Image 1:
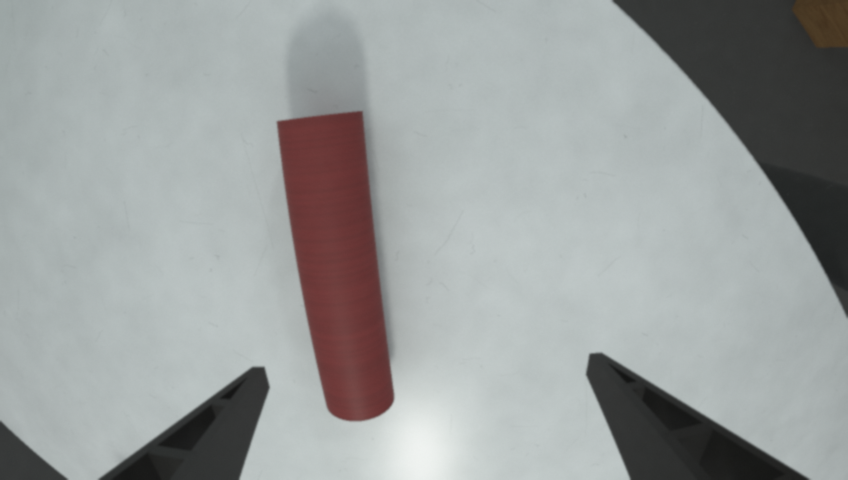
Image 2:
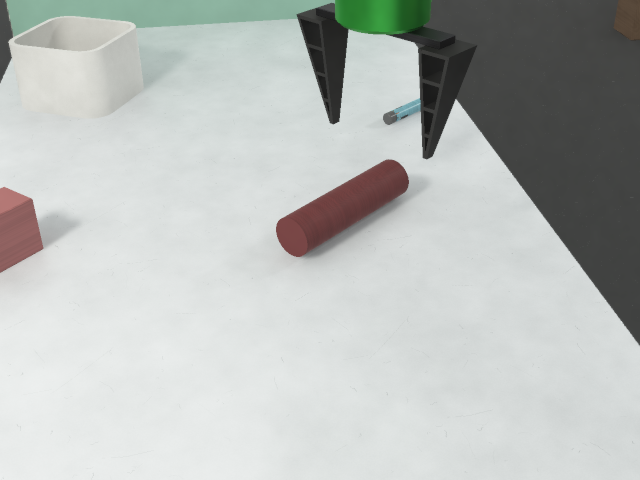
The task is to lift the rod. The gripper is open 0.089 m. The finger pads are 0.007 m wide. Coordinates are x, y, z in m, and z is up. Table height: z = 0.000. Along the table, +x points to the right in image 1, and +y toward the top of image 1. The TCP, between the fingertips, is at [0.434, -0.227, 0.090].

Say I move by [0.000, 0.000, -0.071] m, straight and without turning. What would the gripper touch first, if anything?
The rod
